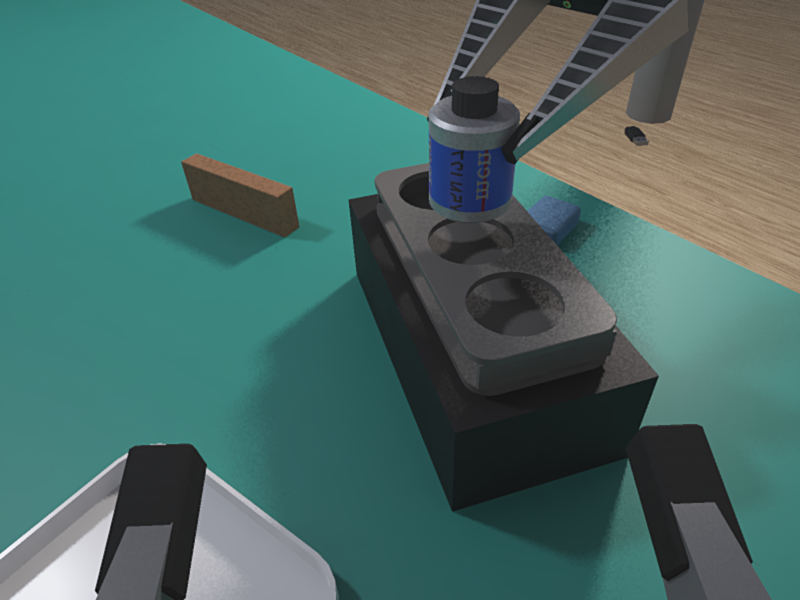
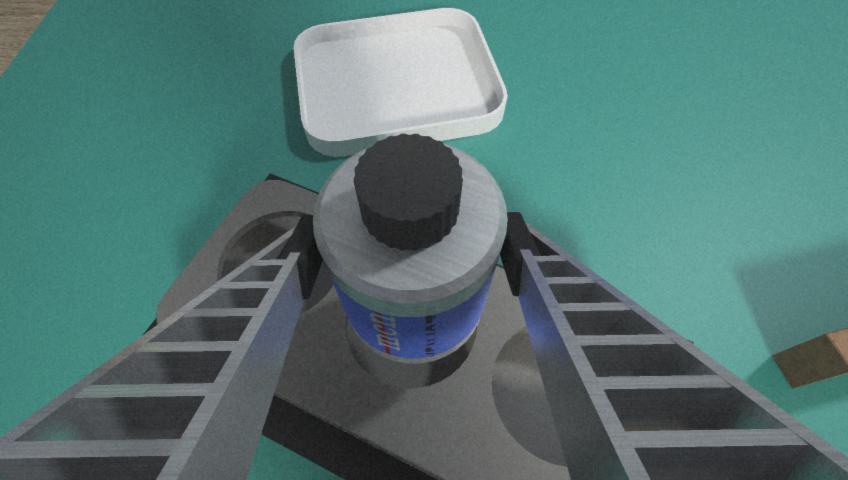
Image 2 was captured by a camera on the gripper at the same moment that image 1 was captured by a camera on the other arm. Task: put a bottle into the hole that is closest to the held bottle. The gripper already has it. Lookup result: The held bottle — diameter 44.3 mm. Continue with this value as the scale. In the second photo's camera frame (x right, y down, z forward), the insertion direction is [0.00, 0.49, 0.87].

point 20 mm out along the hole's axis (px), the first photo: [472, 208]
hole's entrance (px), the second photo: [411, 320]
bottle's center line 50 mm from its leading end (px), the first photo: [474, 114]
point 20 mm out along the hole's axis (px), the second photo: [409, 300]
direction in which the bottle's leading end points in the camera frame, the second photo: [0.00, 0.49, 0.87]
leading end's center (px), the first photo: [470, 202]
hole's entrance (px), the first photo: [470, 238]
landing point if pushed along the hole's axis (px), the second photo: [416, 320]
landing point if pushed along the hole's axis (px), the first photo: [468, 237]
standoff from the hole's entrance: 23 mm
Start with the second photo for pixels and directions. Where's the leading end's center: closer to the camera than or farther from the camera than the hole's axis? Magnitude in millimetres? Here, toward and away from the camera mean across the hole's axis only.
0 mm
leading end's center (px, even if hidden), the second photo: [414, 296]
